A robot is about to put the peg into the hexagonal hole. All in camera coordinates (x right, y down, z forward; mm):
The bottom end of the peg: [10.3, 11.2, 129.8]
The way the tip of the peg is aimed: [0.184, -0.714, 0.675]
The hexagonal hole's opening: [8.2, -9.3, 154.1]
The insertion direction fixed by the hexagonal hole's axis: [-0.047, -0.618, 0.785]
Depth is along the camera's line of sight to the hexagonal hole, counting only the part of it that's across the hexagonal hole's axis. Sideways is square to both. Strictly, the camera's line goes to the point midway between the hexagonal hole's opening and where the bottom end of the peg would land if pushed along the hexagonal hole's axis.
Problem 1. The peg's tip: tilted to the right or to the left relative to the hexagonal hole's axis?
right
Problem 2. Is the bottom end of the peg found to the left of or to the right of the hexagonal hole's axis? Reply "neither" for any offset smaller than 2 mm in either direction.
neither
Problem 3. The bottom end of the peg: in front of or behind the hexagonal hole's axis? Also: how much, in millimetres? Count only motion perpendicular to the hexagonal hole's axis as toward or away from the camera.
behind, 1.1 mm
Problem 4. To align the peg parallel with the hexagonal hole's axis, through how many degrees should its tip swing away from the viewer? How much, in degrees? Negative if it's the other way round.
+6
